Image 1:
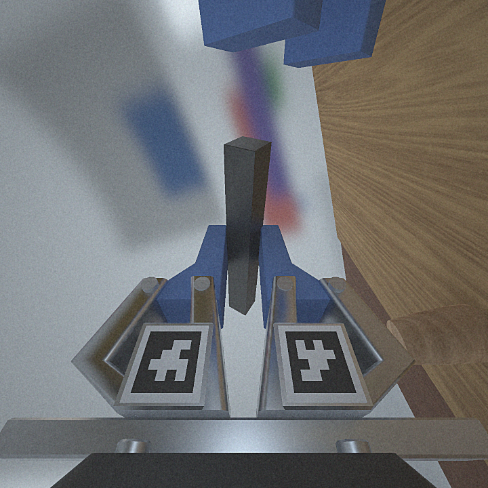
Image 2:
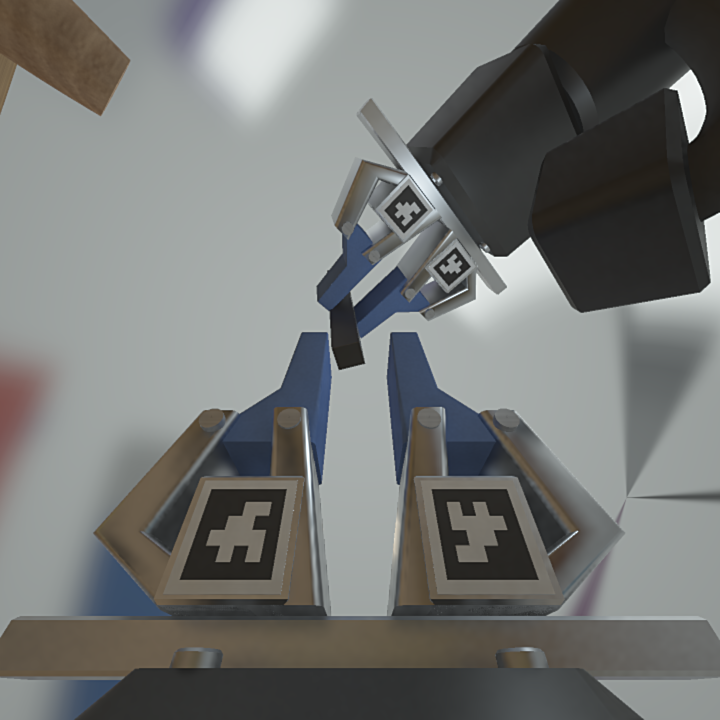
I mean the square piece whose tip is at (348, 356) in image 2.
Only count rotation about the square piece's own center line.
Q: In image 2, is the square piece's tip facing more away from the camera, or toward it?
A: toward
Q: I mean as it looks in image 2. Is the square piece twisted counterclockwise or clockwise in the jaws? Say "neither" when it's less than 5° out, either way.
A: clockwise
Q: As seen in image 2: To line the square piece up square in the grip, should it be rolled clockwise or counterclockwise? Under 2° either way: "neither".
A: counterclockwise
